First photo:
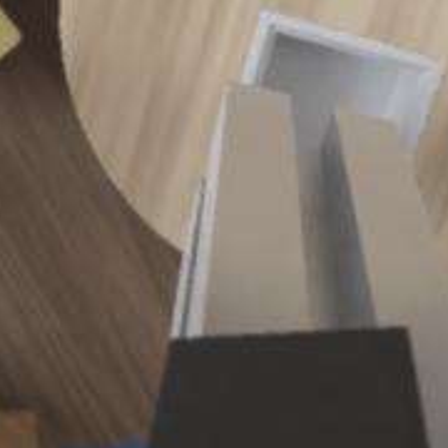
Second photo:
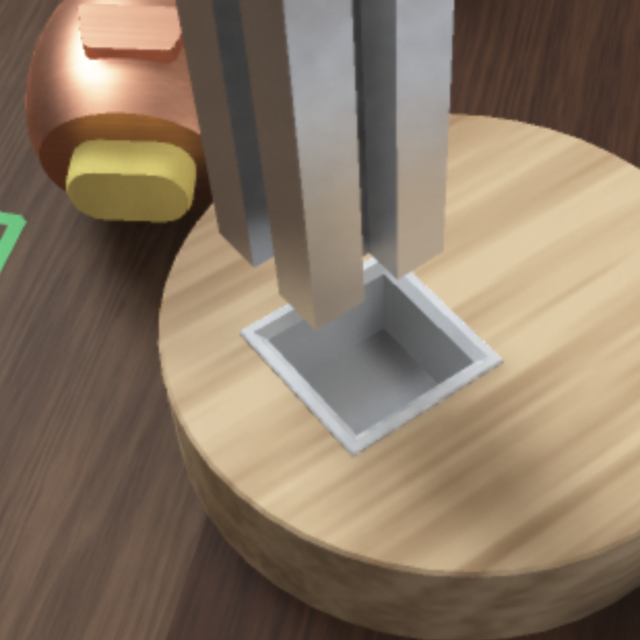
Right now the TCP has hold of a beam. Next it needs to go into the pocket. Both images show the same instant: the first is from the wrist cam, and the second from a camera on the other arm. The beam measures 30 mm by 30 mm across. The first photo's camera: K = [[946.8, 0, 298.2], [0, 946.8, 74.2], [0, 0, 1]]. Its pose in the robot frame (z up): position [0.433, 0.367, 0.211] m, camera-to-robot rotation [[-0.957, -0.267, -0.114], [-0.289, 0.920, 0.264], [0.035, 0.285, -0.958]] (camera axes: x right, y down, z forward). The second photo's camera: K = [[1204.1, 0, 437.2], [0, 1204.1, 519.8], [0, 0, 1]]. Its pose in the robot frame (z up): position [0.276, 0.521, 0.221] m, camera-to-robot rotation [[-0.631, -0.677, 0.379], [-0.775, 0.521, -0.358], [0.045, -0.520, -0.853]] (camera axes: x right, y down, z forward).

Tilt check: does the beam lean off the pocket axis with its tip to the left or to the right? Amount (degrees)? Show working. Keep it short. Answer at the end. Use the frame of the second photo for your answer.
Tip at (331, 242)
50 mm back along its center line: (314, 14)
If it were straight, that would be at (321, 7)
The difference has a component of 7.0 px to the left
At about 6.59 px/mm, that's 7.0 / 6.59 = 1.1 mm
Its tail end leans asin(1.1 / 50) = 1° that way, so its tip points to the right
Answer: right, 1 deg
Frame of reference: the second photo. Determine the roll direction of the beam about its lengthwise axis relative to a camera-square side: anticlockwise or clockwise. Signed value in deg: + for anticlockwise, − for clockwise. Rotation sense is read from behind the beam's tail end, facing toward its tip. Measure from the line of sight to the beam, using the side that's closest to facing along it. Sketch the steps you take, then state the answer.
Across its tip, its midline runs from (266, 281) to (393, 205)
Square to the camera, that would run from (251, 246) to (410, 237)
So it's rolled about 34° anticlockwise
Answer: 34
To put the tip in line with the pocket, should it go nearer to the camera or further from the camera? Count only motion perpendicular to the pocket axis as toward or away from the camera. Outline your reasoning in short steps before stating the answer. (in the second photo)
The second photo: tip at (331, 242), pocket at (371, 344)
The first photo: tip at (289, 176), pocket at (327, 124)
Let g be the gap along the axis, d the offset away from the second photo's camera, and s the offset to the right in the second photo
s ≈ -7.3 mm
In the second photo it looks 19.1 mm out along the axis: 0.64 g + 0.77 d + 0.02 s = 19.1
In the first photo it looks 8.0 mm out along the axis: 0.34 g - 0.84 d - 0.42 s = 8.0
Solving: g = 25.0 mm, d = 4.2 mm
Answer: nearer
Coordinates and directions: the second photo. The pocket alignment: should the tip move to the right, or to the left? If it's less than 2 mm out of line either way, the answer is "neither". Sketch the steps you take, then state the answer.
Tip at (331, 242), pocket at (371, 344)
Gap along the axis ≈ 24.9 mm
Pushed straight in, it lands at (334, 329)
Its miss has a component of 35.8 px to the left
Scale that way ≈ 4.89 px/mm
Offset = 35.8 / 4.89 = 7.3 mm
Answer: right
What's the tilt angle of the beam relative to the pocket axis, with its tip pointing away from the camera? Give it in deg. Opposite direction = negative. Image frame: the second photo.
2
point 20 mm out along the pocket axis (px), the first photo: (334, 160)
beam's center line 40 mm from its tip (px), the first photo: (296, 298)
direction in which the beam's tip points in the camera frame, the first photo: [-0.04, -0.32, 0.95]
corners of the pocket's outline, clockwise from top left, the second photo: (266, 333), (384, 267), (475, 356), (356, 429)
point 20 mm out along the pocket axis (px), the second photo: (370, 277)
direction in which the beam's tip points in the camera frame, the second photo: [-0.03, 0.49, 0.87]
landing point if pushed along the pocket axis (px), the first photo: (286, 129)
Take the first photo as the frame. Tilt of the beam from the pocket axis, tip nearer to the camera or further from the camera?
nearer
